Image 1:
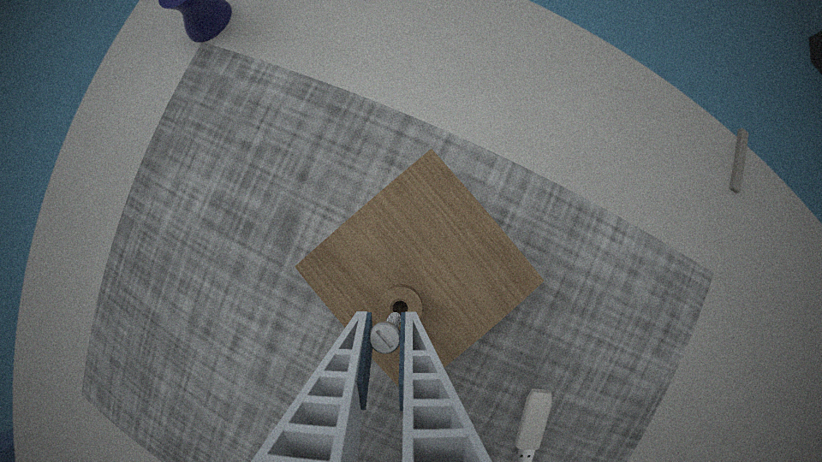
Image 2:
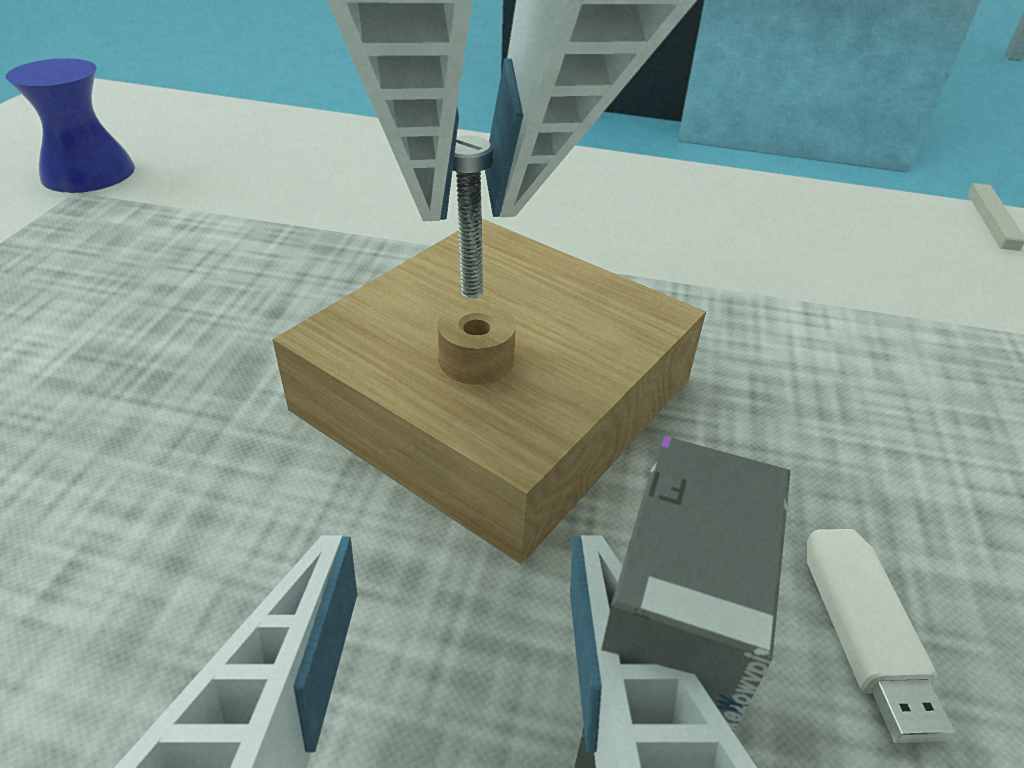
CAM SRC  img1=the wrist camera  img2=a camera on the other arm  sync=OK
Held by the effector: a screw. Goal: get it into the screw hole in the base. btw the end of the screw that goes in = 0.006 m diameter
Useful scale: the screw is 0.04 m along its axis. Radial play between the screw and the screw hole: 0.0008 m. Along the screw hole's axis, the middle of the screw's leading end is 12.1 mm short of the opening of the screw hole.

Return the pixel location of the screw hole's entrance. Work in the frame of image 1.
(400, 308)
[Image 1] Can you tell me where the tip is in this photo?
(395, 318)
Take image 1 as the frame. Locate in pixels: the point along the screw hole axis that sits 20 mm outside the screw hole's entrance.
(397, 316)
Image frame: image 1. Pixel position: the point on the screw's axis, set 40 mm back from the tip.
(384, 338)
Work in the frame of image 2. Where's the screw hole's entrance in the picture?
(476, 323)
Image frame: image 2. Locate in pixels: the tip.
(472, 292)
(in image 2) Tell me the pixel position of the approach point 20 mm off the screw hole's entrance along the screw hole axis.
(477, 261)
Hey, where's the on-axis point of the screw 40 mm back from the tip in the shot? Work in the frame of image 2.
(467, 146)
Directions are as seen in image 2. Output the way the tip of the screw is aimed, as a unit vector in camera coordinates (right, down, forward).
[-0.01, 0.75, 0.66]
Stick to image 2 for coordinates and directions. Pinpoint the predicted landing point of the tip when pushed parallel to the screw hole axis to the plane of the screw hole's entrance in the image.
(472, 329)
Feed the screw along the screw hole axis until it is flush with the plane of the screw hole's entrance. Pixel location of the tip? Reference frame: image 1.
(396, 313)
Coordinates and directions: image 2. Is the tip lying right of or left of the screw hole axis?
left
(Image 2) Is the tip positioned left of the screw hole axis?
yes
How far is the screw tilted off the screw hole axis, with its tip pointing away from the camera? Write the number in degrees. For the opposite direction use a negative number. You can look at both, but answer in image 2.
0.2
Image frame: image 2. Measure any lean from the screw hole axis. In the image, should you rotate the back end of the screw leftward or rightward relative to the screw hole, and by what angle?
Rightward, 1.6°
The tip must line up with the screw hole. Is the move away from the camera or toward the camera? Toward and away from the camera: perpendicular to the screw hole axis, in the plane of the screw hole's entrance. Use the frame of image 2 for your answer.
away
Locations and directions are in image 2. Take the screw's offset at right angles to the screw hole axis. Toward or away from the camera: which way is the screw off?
Toward the camera
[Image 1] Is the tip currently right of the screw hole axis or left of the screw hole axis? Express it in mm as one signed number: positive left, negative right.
2
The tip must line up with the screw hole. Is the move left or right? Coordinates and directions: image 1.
right
